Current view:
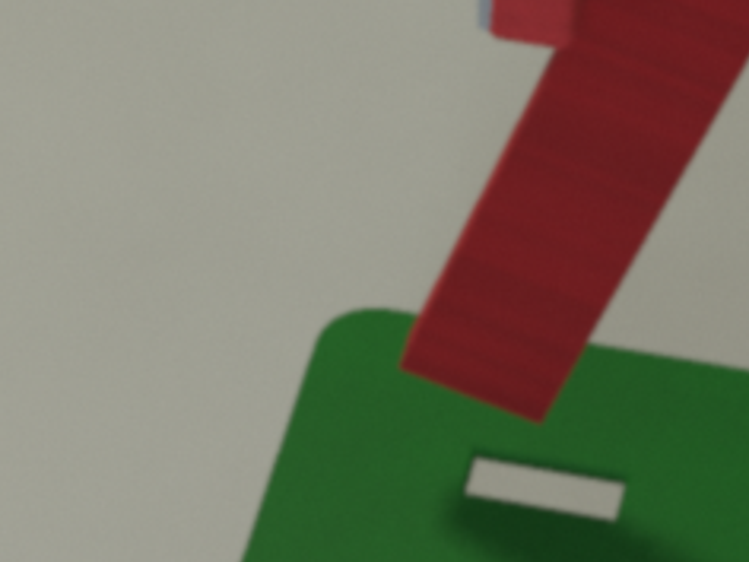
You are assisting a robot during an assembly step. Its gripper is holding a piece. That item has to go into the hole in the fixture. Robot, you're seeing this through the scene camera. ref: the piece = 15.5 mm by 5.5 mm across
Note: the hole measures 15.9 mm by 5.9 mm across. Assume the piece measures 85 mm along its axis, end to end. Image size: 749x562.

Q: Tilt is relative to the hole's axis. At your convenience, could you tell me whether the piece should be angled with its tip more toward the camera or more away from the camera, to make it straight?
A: Toward
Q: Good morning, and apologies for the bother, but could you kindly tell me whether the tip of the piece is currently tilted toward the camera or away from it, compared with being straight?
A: Away
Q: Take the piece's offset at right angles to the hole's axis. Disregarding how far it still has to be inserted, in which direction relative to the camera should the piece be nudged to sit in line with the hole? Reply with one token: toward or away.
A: toward
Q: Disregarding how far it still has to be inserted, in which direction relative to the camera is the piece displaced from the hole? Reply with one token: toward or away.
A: away
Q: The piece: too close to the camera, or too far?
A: Too far
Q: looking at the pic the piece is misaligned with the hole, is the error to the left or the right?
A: to the left
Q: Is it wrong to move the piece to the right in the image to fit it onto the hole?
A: No
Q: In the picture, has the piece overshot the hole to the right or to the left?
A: It has overshot to the left.
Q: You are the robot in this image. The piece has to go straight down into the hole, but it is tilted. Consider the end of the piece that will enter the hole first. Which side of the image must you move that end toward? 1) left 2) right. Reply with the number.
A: 2
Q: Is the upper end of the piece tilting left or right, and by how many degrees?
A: Right, 17 degrees
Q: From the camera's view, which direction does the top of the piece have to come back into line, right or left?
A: Left
